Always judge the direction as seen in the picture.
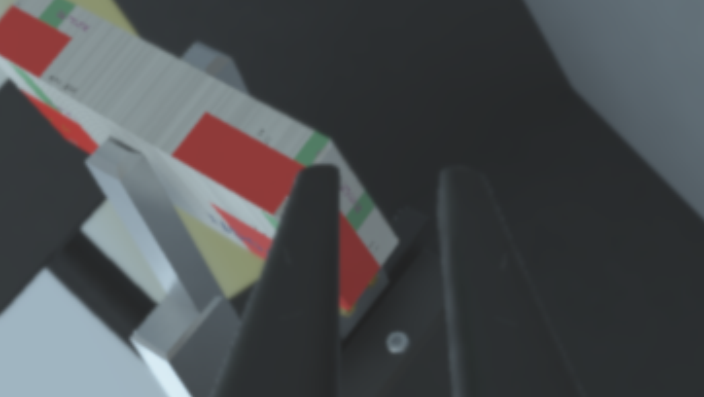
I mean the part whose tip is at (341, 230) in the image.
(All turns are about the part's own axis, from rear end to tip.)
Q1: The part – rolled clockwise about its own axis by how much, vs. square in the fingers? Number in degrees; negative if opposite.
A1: -8
